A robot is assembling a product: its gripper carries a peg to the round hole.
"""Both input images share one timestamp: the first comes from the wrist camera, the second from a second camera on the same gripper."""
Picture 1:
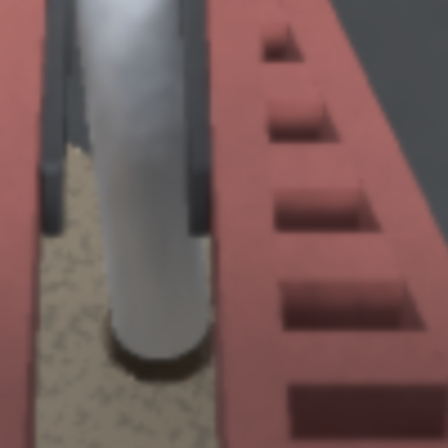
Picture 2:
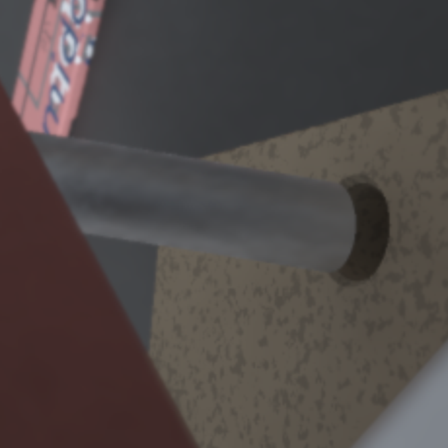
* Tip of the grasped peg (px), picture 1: (160, 317)
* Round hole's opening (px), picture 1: (162, 333)
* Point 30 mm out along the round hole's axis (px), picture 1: (165, 64)
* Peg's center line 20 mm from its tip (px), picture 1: (143, 142)
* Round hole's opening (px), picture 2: (352, 229)
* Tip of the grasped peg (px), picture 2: (329, 226)
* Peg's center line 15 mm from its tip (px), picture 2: (158, 198)
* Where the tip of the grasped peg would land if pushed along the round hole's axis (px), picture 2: (352, 231)
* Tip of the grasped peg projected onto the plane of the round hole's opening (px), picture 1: (160, 334)
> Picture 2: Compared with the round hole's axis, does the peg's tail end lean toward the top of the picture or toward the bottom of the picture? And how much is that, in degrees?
Down, 3.2 degrees
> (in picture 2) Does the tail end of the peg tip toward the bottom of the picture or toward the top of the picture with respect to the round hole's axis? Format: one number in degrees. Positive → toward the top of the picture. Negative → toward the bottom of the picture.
-3.2
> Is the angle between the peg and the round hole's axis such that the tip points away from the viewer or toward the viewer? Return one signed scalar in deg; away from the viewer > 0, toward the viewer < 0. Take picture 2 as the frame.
-2.6
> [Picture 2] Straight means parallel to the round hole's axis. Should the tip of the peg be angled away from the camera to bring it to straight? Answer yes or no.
yes
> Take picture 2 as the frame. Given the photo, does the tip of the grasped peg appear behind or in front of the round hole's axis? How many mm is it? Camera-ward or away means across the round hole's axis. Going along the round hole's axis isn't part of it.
0.0 mm
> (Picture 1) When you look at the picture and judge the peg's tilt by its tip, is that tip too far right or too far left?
The tip is too far right.
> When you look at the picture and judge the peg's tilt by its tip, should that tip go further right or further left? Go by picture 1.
The tip should go further left.
